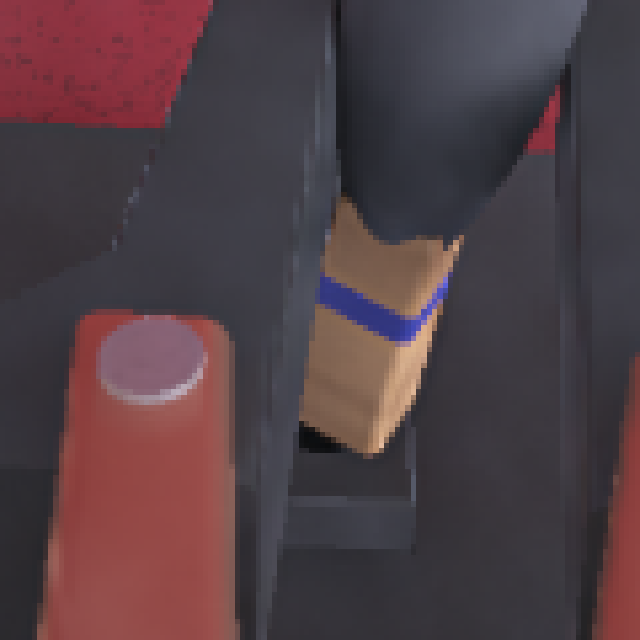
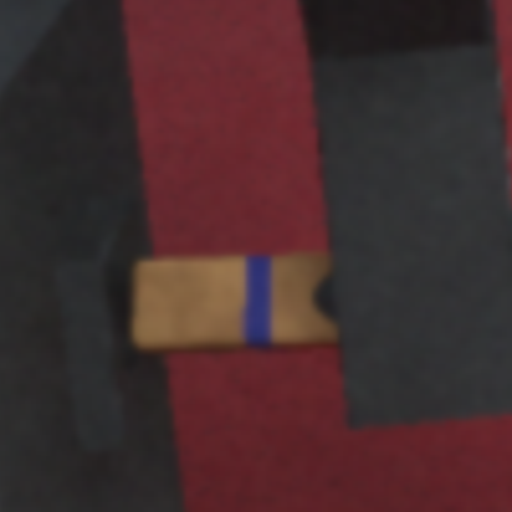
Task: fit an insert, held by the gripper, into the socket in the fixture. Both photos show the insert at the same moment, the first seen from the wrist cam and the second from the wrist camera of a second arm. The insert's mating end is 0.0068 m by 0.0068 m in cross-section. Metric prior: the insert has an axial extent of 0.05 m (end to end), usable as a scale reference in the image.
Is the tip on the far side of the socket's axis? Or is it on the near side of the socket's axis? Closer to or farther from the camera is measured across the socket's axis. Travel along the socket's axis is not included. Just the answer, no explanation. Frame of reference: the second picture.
Near side

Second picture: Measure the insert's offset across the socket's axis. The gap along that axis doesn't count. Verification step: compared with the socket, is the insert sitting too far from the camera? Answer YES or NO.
NO

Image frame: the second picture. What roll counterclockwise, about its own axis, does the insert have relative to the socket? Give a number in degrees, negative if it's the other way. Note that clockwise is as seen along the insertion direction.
-27

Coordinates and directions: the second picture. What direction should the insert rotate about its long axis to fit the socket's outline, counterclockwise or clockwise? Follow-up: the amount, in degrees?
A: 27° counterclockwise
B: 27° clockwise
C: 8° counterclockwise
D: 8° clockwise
A

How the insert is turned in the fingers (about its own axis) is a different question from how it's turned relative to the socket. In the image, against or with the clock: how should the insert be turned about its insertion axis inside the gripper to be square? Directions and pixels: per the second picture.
against the clock

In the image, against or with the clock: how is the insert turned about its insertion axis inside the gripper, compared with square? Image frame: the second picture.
with the clock

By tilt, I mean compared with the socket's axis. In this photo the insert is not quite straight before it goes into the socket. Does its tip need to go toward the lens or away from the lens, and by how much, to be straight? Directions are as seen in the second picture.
Toward the lens, 7°

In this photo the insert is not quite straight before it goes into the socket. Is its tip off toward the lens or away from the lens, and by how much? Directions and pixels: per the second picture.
Away from the lens, 7°

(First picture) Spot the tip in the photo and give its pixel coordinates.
[348, 403]

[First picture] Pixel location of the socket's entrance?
[294, 405]

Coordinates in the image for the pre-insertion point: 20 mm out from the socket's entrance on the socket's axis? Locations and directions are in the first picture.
[323, 148]

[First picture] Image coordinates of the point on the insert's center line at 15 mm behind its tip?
[402, 214]

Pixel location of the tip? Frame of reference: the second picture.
[148, 307]

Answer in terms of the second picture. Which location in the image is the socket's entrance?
[131, 317]

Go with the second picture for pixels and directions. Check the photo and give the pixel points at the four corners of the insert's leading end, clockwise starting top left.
[134, 259], [162, 268], [161, 355], [133, 348]

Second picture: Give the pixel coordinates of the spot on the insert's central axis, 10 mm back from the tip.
[269, 303]

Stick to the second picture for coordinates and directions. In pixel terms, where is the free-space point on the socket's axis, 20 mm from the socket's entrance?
[378, 299]

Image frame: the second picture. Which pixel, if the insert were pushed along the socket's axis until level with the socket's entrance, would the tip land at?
[120, 309]

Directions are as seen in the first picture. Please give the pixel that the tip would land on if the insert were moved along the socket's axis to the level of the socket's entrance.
[345, 430]
